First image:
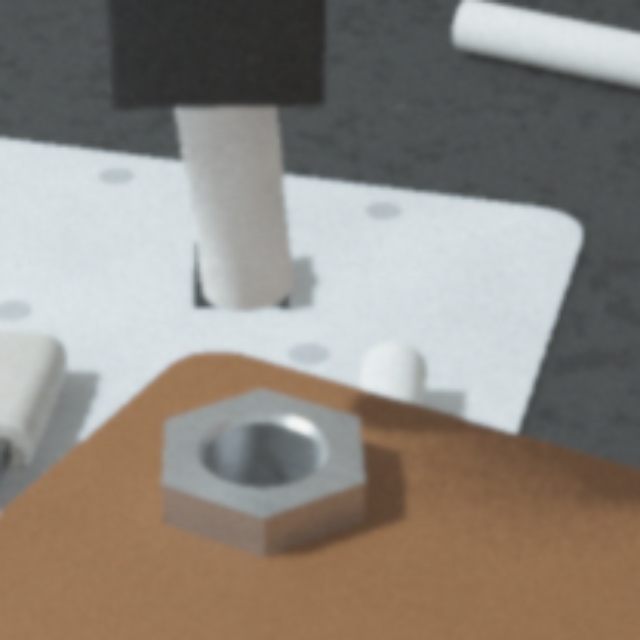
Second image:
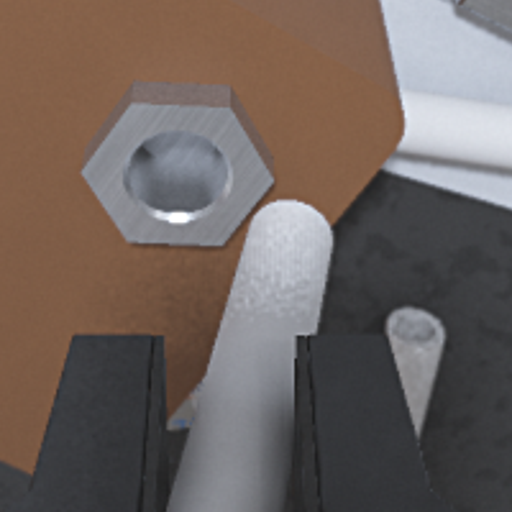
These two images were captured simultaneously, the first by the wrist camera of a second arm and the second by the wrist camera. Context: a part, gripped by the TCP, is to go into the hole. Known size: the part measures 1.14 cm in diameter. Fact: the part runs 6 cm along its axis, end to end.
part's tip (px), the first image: (248, 281)
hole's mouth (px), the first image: (262, 450)
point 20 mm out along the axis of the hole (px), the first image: (260, 308)
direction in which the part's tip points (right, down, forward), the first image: [0.07, 0.64, 0.76]
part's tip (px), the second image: (290, 237)
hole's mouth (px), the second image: (177, 176)
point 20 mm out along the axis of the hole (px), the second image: (172, 267)
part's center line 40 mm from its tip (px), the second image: (241, 443)
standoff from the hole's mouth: 15 mm
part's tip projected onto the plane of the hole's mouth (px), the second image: (286, 172)
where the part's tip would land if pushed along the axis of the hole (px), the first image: (250, 381)

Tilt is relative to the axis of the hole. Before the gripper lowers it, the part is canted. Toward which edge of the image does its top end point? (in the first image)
Left

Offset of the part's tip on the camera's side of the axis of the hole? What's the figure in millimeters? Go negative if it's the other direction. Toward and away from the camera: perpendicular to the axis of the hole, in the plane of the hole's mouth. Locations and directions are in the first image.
-16

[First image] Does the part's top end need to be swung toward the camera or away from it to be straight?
The top end needs to be swung away from the camera.

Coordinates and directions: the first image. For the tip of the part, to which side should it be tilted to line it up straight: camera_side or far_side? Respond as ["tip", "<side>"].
["tip", "camera_side"]

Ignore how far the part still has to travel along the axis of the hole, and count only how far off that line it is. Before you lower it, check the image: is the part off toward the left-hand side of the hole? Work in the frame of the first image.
Yes

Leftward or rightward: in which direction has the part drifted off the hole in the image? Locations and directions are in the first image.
Leftward
